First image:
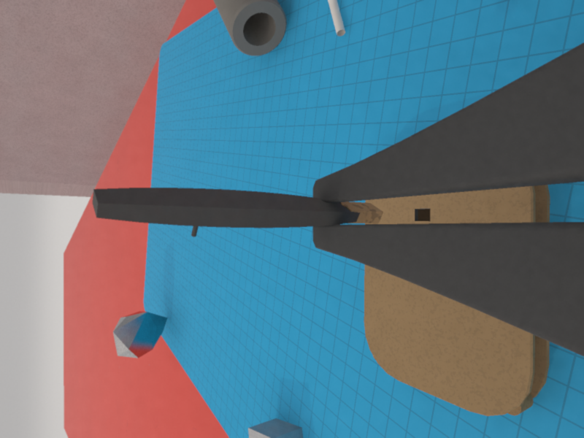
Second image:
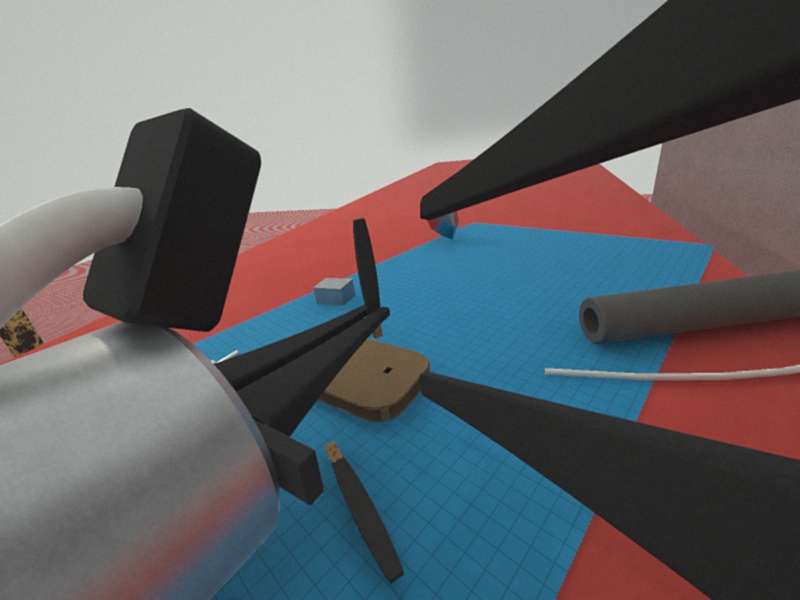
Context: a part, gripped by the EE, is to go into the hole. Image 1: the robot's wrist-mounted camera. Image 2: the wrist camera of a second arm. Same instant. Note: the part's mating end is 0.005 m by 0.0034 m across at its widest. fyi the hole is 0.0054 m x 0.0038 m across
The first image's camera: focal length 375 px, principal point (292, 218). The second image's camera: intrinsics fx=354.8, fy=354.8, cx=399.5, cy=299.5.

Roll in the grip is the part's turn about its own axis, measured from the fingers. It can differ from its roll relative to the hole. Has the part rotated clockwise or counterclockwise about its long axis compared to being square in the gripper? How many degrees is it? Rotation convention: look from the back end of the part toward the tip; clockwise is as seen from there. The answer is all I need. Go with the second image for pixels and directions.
clockwise, 30°

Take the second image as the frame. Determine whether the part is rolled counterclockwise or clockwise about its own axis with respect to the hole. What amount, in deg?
clockwise, 29°

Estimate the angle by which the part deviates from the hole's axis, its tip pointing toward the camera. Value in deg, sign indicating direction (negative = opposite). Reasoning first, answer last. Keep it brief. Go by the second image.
If it were straight, the part would be seen about 60° from end-on
It's seen about 59° from end-on
Its back end leans 60 - 59 = 1° toward the camera, so its tip points away from the camera
Final answer: -1

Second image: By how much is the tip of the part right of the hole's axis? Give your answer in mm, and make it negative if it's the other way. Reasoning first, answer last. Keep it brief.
Tip at (377, 336), hole at (387, 370)
Gap along the axis ≈ 25.7 mm
Pushed straight in, it lands at (383, 374)
Its miss has a component of 4.7 px left
Scale that way ≈ 1.71 px/mm
Offset = 4.7 / 1.71 = 2.7 mm
Final answer: -2.7

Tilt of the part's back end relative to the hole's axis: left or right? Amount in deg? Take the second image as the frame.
0°

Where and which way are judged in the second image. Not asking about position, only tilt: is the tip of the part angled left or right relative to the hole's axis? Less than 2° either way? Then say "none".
none

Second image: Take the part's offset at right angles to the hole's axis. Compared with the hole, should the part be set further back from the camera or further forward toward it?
Further back

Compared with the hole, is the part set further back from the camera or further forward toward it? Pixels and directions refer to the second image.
Further forward

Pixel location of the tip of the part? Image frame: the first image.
(374, 213)

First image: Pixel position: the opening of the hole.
(422, 214)

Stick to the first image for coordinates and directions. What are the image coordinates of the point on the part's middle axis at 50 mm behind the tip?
(185, 206)

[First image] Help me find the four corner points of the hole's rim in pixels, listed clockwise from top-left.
(414, 209), (430, 208), (430, 221), (414, 221)

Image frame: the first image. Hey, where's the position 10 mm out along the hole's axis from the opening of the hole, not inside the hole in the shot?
(401, 214)

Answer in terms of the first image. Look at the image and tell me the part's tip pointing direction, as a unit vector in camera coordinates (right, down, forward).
[0.81, 0.02, 0.58]

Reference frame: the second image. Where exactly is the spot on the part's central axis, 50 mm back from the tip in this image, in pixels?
(363, 249)

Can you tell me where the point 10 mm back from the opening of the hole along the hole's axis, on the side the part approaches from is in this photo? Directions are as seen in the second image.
(385, 356)

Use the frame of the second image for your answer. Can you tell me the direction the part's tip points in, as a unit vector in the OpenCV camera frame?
[0.11, 0.90, 0.43]

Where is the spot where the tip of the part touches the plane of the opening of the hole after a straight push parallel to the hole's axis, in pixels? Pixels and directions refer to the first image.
(434, 215)
